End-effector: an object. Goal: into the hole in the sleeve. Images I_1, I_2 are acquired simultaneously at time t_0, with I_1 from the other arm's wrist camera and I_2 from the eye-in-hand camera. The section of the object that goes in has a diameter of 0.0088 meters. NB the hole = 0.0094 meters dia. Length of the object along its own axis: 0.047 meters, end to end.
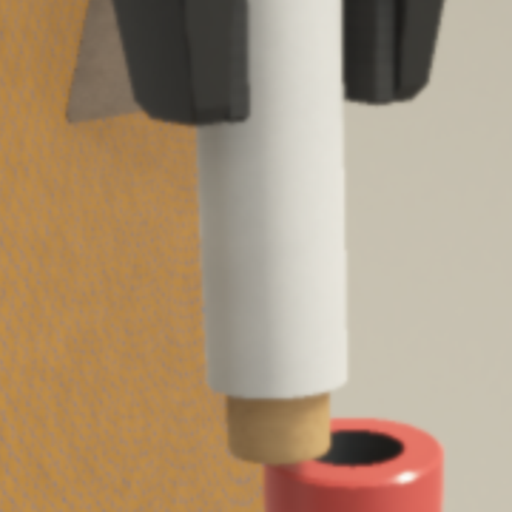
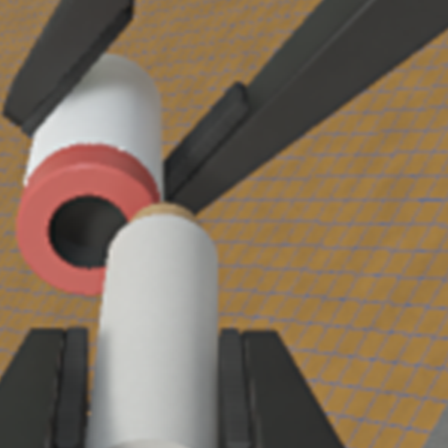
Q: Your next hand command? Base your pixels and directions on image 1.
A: Tilt the object's rear end 3.6° nearer to the camera, pivoting on its tip. Move the object 6.5 mm to the right and 5.6 mm further from the camera. Then push it straight in.
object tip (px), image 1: (279, 449)
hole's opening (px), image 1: (353, 447)
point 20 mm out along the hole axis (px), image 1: (352, 231)
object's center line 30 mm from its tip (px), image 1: (268, 98)
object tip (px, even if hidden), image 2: (164, 236)
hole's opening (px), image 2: (88, 232)
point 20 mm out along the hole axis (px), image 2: (79, 313)
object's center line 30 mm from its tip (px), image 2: (155, 383)
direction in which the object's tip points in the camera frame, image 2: [0.01, -0.49, 0.87]
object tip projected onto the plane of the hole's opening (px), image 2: (164, 228)
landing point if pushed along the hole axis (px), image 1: (280, 472)
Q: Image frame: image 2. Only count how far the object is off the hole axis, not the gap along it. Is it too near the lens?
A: Yes
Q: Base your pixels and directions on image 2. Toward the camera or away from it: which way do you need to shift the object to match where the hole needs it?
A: Away
